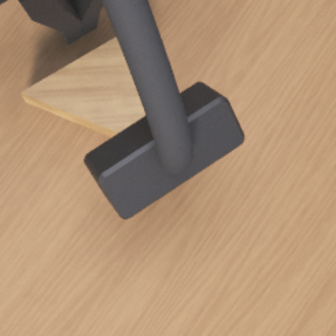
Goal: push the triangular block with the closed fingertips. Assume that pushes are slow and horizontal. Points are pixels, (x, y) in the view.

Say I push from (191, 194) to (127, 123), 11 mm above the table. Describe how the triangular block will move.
It slides along with almost no turn.
